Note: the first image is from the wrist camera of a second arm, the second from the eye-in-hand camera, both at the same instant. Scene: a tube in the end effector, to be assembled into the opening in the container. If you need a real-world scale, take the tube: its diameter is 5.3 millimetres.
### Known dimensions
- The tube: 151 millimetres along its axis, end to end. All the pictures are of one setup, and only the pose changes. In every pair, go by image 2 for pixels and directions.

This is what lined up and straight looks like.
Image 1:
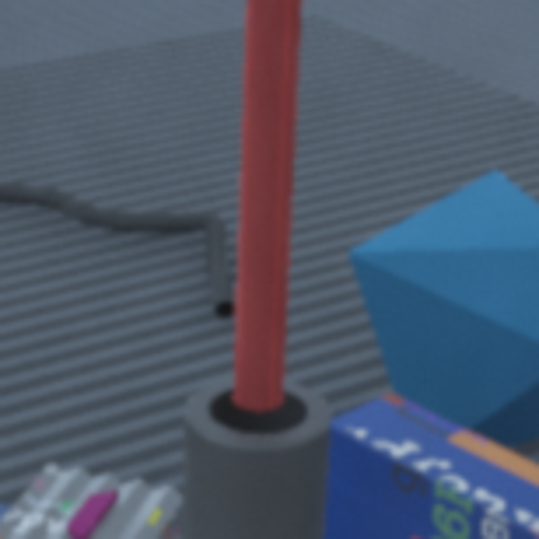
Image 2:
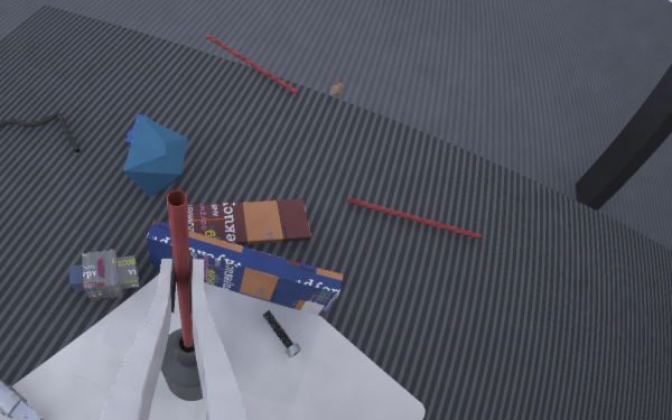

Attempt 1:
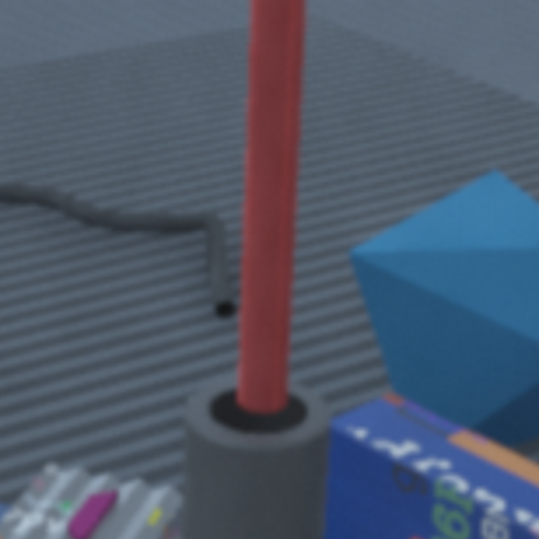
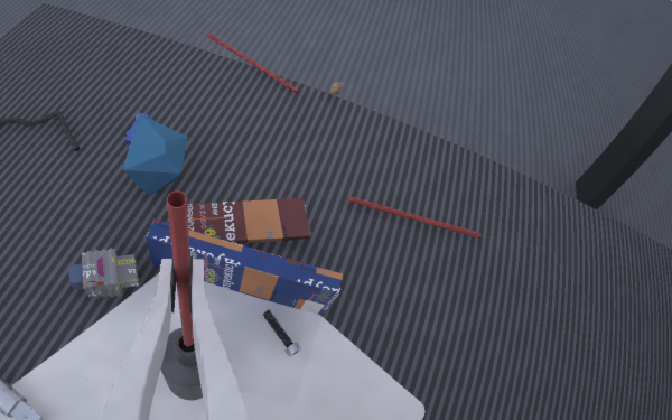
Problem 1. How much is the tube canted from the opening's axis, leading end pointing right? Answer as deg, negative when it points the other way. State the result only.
0.0
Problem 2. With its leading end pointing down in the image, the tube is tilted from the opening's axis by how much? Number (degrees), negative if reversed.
0.0
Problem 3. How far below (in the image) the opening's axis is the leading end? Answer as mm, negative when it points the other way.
-0.6
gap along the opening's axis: 1.0 mm

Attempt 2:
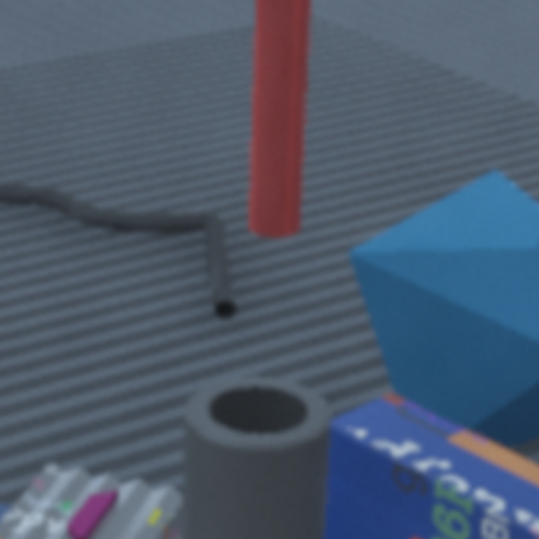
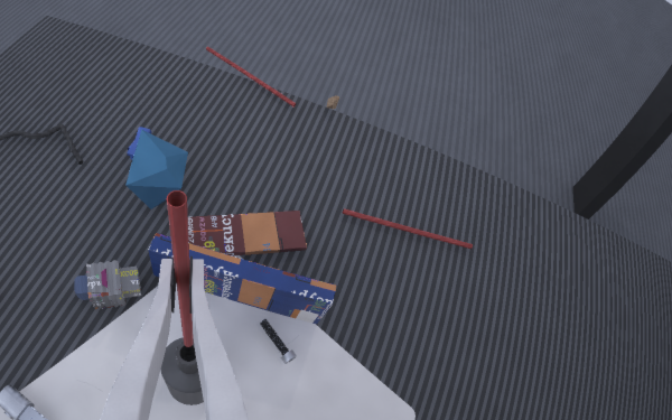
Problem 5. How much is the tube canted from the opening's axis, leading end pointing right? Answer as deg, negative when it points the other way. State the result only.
0.0
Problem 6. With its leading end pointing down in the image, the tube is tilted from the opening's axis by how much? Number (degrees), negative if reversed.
-0.1
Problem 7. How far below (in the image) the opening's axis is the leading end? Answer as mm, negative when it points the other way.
-1.5
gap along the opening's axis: 20.6 mm

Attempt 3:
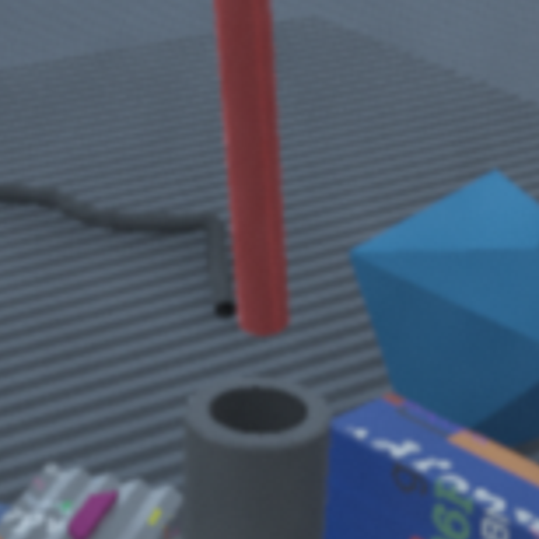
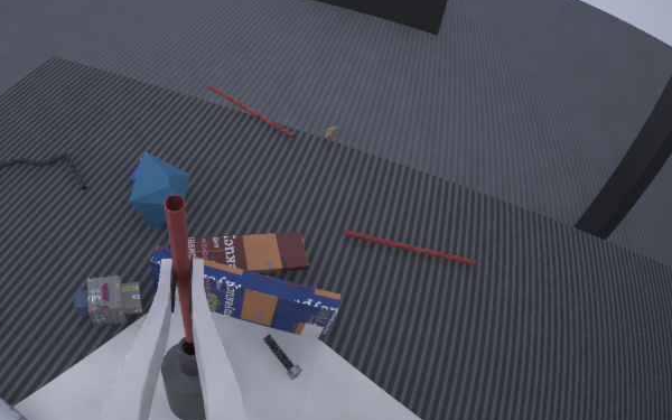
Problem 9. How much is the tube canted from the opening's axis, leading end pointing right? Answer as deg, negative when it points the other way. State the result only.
1.1
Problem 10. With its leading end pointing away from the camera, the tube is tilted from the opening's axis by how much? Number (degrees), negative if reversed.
10.3
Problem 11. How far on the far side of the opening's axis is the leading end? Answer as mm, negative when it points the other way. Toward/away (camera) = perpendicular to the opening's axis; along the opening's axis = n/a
1.5
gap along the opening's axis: 9.9 mm
